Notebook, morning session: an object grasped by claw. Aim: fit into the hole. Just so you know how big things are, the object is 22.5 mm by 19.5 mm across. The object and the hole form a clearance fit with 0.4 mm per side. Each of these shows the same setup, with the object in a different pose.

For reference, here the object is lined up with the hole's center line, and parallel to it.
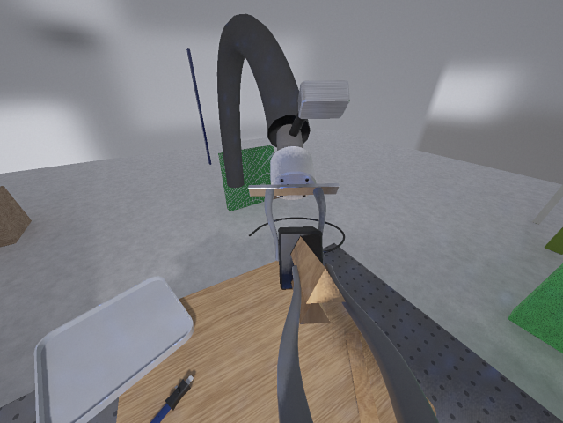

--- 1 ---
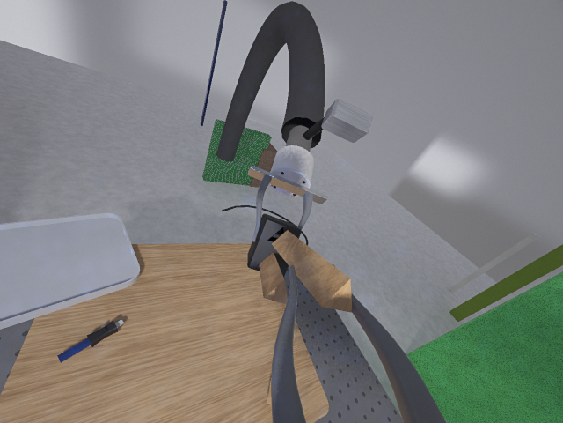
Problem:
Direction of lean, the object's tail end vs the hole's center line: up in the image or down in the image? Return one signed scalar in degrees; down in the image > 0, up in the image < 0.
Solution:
4
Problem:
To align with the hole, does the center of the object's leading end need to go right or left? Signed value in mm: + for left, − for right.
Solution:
0.7
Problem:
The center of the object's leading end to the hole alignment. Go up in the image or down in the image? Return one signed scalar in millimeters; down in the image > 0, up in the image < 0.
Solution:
2.3

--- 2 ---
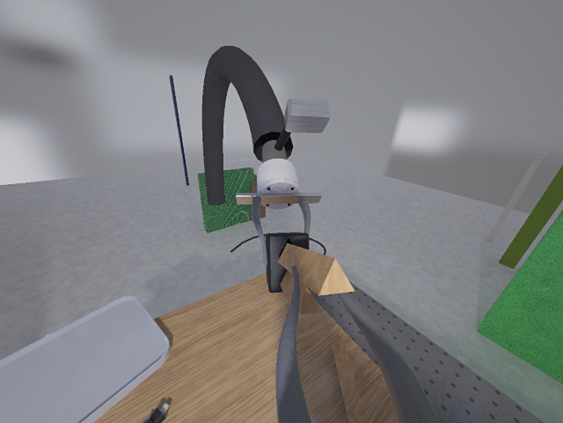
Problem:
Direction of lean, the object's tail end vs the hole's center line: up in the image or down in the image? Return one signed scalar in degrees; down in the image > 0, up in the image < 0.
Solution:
0
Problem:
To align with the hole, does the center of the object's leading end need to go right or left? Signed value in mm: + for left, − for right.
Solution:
-3.0
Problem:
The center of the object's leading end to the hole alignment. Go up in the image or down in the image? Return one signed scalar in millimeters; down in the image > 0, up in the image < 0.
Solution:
-4.6

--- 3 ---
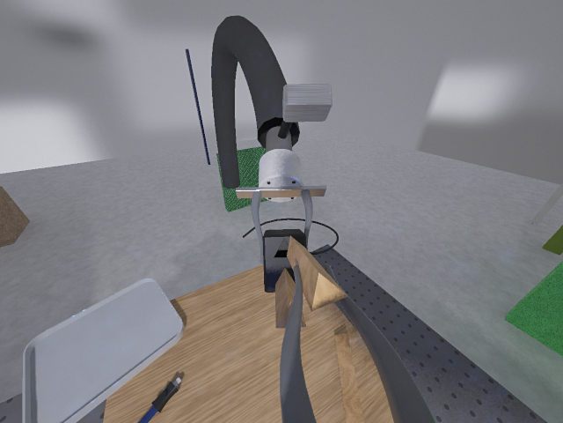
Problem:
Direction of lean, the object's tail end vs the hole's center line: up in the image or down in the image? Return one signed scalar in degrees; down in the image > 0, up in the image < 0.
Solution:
2
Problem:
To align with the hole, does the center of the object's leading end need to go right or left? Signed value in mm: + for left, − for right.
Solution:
10.5
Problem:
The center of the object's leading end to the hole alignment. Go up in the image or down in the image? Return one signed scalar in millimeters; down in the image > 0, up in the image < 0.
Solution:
5.0
